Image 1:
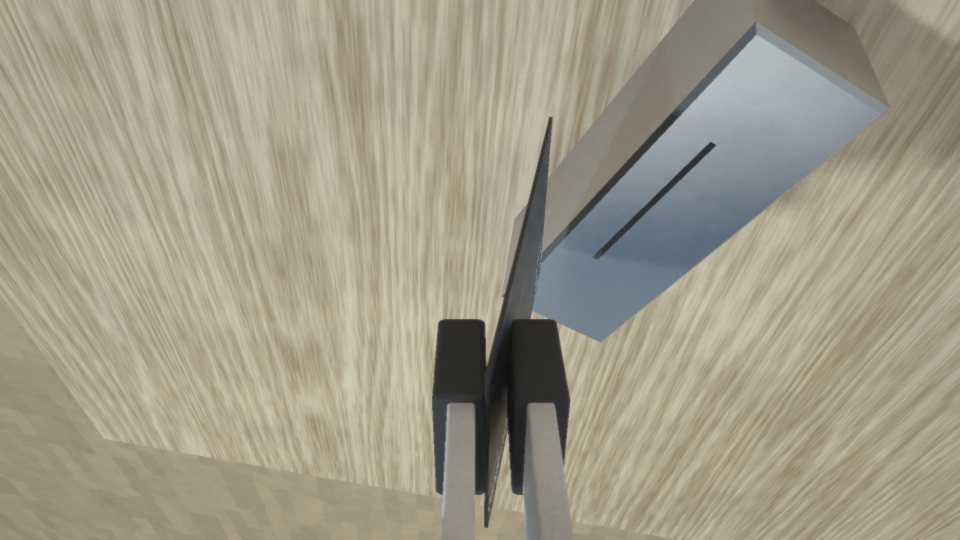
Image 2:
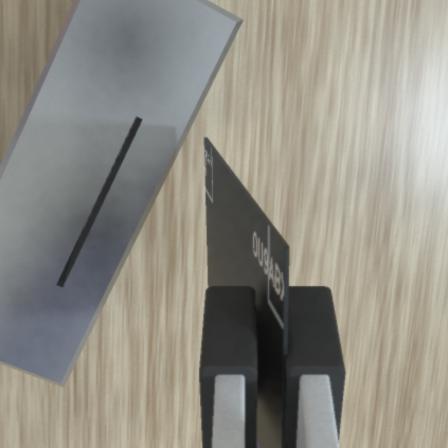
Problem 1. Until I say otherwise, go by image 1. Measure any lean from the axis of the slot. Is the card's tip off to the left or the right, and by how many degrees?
The right, 3°
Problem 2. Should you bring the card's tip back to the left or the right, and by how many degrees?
The left, 3°
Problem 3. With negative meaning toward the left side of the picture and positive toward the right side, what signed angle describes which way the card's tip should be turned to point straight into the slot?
-3°
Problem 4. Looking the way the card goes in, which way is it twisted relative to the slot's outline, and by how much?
Counterclockwise, 29°
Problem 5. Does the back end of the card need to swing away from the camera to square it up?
Yes
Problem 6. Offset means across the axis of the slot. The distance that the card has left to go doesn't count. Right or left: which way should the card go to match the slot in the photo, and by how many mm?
Right, 29.9 mm
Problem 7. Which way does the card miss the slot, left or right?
left
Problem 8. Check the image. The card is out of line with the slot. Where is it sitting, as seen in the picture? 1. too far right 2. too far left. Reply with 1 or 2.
2
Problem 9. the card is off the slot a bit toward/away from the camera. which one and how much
toward, 9.6 mm
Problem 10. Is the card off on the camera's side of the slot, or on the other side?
the camera's side
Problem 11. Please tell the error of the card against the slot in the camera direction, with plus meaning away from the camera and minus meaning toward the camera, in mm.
-9.6 mm
